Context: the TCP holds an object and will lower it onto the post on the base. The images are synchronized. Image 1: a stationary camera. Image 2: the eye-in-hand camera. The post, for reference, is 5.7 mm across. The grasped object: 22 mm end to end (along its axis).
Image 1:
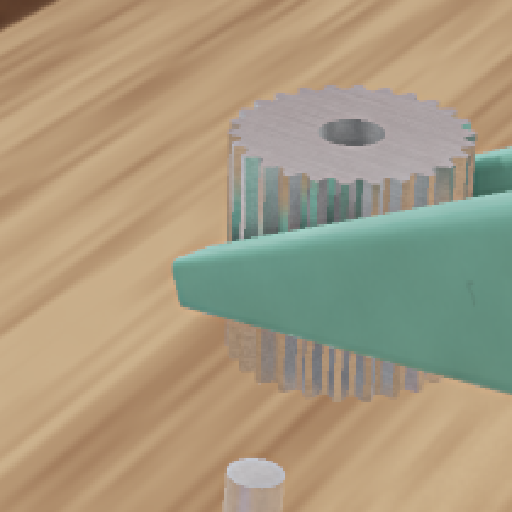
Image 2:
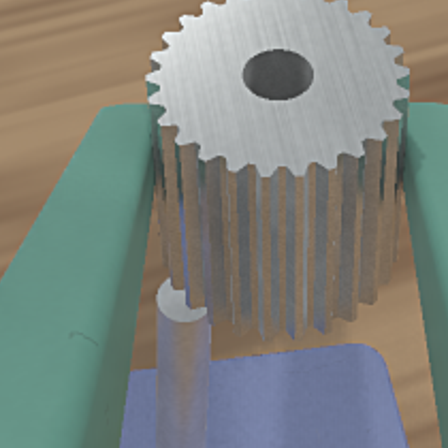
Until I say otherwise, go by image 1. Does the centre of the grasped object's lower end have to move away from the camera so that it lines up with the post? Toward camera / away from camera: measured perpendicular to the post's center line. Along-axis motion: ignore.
No

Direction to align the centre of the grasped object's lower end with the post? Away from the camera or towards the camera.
Towards

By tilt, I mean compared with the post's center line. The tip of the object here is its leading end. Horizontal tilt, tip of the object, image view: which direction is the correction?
Left

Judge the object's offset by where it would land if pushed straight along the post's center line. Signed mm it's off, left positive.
-7.2 mm

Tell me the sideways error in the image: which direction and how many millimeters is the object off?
Right, 7.2 mm

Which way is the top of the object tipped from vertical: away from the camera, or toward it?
toward
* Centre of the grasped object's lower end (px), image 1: (344, 343)
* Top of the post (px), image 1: (255, 473)
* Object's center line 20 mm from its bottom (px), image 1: (351, 152)
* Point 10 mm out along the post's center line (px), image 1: (264, 381)
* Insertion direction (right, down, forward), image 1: [-0.07, 0.89, 0.45]
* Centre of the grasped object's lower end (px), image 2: (279, 238)
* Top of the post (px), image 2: (184, 297)
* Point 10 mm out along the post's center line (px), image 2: (186, 236)
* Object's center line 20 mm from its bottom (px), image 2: (278, 90)
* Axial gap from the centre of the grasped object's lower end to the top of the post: 1.21 cm
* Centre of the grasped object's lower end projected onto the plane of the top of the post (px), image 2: (272, 312)
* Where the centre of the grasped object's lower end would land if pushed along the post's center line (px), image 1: (332, 453)

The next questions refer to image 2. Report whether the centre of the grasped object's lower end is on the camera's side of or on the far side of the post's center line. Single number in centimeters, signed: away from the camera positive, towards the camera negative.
-0.11

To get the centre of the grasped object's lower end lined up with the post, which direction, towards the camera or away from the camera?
Away
